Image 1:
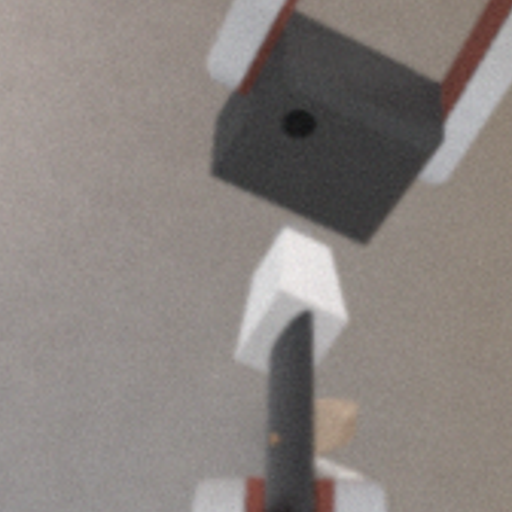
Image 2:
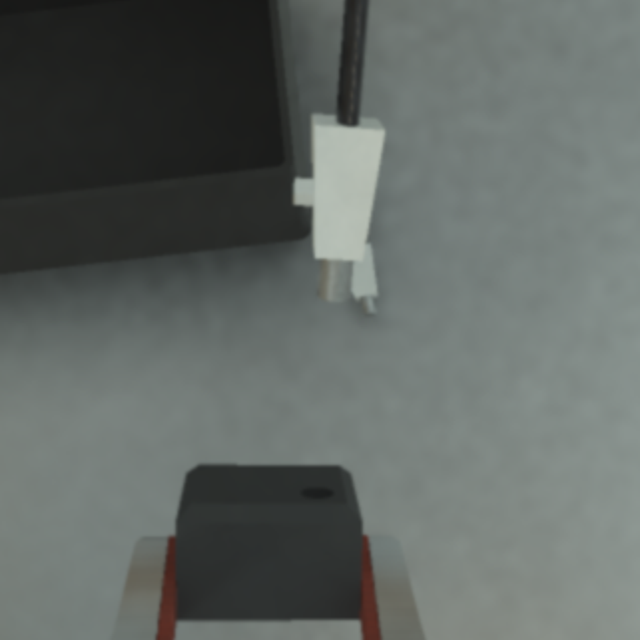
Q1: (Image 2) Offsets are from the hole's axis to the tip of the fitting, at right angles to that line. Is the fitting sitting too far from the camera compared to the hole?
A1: No

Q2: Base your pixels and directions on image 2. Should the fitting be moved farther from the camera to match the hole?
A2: Yes

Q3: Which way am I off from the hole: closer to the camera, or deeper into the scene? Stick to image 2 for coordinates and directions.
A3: Closer to the camera.

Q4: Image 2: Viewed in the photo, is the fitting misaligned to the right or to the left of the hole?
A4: Right

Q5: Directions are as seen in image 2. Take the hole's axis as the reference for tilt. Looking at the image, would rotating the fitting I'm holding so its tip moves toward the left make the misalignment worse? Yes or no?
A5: Yes

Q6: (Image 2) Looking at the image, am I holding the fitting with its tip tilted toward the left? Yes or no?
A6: Yes

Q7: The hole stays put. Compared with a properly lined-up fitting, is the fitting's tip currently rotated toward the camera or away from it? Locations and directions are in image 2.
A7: The tip is rotated 7° away from the camera.

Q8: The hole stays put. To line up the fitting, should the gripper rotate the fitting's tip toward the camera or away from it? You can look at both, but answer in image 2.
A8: Rotate the tip 7° toward the camera.

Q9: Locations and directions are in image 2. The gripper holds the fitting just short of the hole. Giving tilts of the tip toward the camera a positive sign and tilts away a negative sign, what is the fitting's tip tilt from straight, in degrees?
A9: -7°
